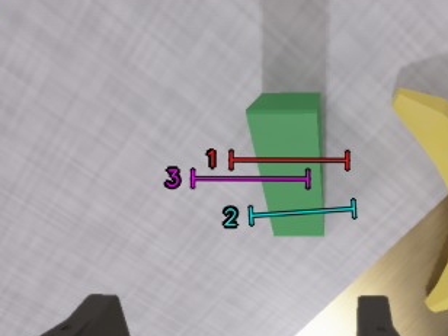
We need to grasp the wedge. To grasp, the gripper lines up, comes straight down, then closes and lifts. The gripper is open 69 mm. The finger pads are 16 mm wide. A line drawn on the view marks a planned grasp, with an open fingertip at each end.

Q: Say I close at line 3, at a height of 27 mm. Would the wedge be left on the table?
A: Yes.
